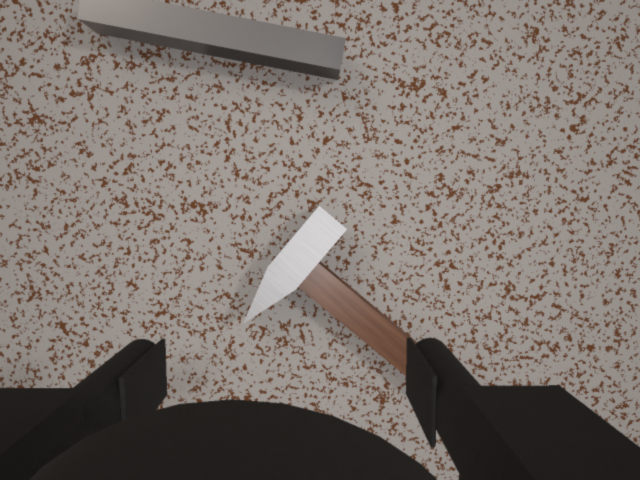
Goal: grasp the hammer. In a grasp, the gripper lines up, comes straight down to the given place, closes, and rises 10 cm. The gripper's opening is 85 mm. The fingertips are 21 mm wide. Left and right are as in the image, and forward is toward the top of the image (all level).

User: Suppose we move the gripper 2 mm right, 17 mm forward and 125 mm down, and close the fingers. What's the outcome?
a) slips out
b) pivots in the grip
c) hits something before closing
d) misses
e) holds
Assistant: e
